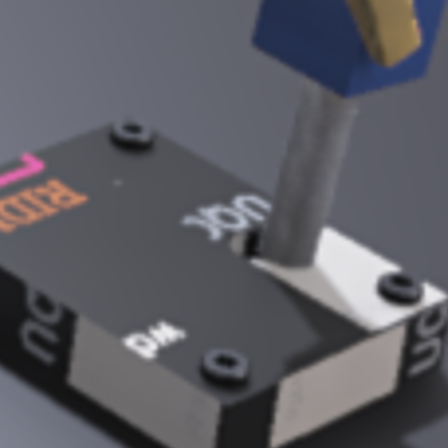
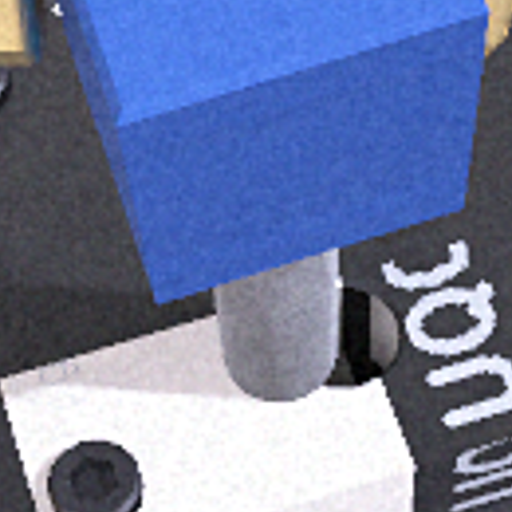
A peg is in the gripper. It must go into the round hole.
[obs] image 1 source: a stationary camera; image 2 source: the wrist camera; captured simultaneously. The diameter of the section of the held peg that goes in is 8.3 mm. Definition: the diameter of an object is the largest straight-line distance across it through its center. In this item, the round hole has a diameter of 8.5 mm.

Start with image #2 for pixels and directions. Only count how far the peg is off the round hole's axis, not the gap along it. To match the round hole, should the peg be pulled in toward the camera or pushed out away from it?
Pushed out

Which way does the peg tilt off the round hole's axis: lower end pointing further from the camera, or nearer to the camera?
further

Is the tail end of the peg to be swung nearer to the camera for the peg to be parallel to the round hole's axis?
no
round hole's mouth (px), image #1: x=260, y=244
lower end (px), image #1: x=286, y=255
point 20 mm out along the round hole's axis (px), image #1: x=280, y=121
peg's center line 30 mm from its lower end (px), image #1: x=336, y=66
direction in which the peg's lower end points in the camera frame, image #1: [-0.20, 0.91, 0.35]
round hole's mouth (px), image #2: x=340, y=333
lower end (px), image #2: x=279, y=350
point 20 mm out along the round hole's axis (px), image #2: x=339, y=170
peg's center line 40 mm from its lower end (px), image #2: x=253, y=26
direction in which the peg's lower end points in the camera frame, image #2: [0.04, 0.26, 0.96]
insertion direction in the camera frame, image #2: [0.04, 0.36, 0.93]
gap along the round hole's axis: 0.6 mm
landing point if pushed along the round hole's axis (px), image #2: x=279, y=354
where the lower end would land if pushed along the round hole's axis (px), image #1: x=285, y=258

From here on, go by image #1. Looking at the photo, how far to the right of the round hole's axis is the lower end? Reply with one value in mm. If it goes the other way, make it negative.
3.9

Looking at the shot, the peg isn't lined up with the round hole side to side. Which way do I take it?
Left
